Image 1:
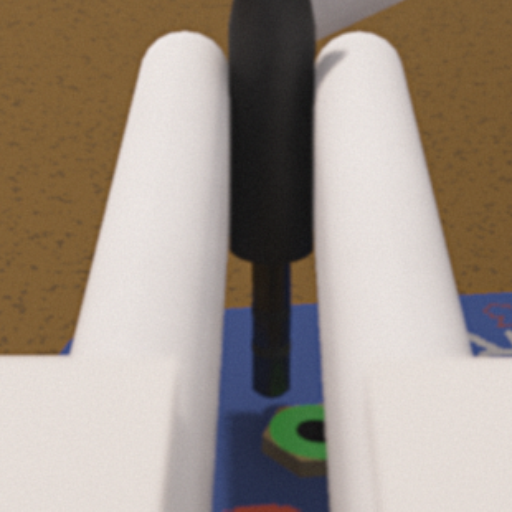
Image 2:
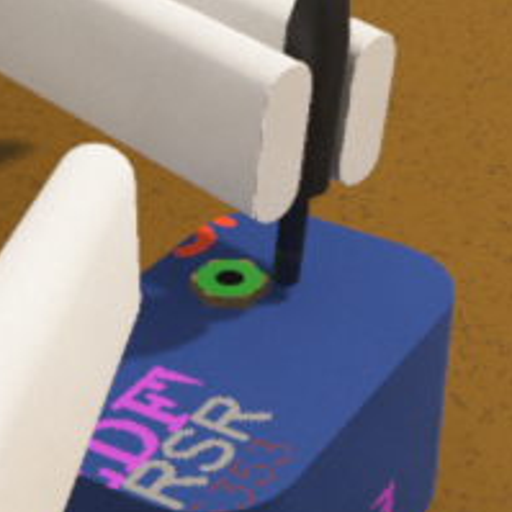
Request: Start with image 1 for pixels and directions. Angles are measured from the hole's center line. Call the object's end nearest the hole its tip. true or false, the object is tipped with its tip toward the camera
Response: true
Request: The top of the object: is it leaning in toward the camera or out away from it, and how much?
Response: Out away from the camera, 3 degrees
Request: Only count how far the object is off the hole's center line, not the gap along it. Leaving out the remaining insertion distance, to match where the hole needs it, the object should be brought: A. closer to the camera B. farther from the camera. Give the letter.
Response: A
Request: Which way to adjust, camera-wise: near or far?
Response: Near.
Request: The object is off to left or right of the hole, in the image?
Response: Left
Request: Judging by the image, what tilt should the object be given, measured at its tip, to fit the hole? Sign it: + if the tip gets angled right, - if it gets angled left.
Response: -3°
